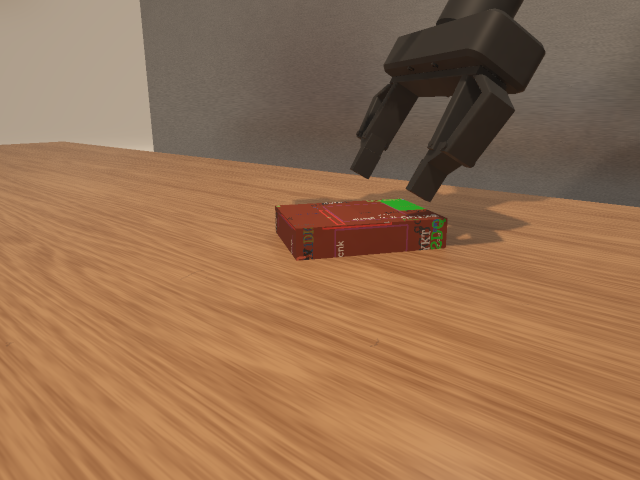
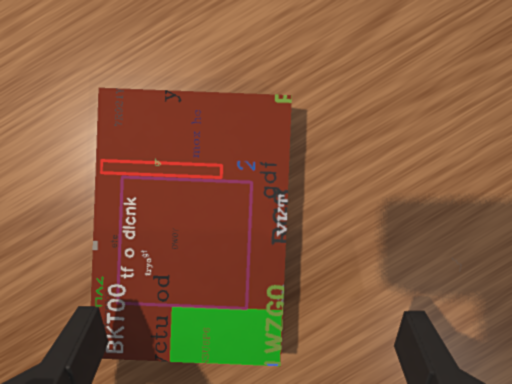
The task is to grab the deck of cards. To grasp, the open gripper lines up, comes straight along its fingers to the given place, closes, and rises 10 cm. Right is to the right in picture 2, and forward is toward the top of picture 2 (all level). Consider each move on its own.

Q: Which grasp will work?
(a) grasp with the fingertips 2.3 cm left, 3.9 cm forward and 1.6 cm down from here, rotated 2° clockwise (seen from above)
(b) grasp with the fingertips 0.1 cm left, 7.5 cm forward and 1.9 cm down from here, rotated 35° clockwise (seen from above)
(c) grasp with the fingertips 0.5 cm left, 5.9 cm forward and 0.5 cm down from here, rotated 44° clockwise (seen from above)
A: (a)
